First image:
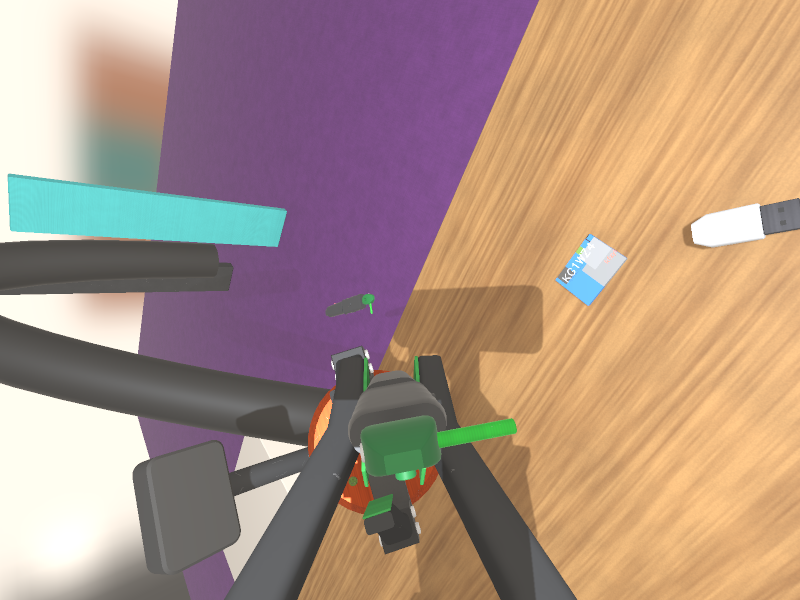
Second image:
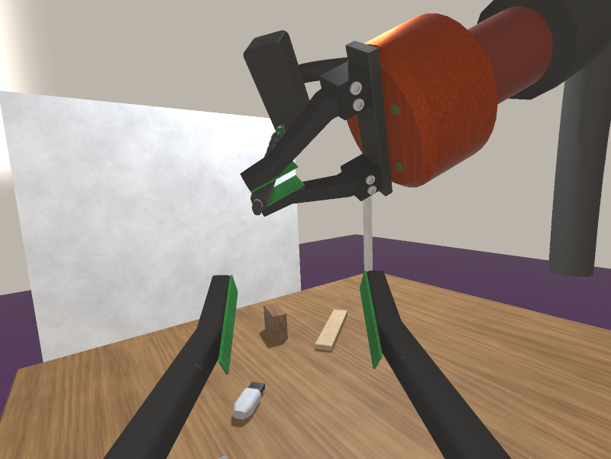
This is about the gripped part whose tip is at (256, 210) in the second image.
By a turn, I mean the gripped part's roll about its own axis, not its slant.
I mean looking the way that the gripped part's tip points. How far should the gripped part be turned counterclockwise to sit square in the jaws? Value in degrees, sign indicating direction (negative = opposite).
-8

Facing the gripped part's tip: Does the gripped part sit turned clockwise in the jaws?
yes

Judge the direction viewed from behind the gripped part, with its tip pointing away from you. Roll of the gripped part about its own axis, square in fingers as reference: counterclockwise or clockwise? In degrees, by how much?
counterclockwise, 8°
